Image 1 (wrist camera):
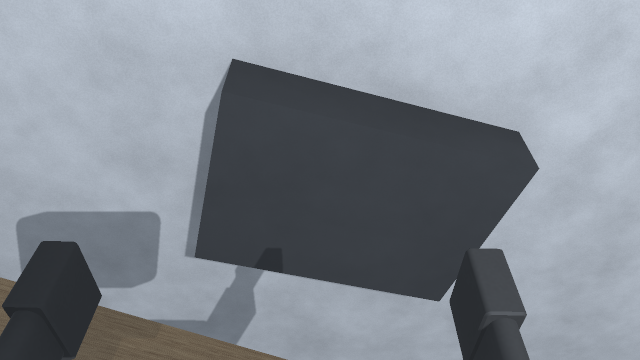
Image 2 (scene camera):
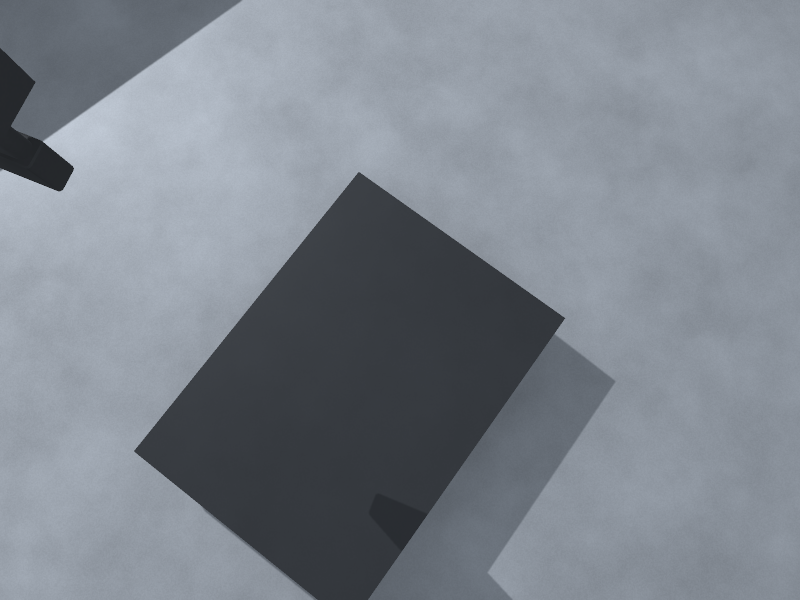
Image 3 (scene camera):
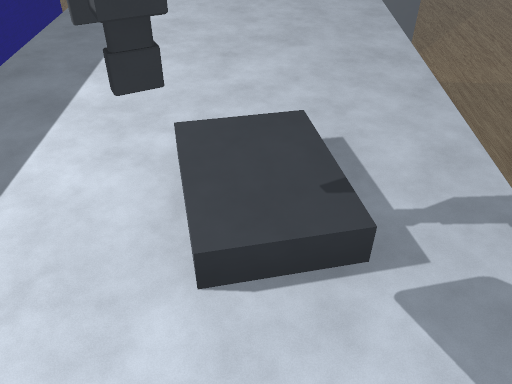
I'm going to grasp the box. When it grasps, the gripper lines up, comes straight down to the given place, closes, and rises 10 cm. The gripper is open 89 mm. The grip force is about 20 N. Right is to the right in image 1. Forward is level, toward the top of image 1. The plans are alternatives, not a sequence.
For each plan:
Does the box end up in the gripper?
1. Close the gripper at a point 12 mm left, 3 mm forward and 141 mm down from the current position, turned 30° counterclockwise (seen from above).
No
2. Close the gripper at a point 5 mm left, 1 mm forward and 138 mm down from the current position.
No
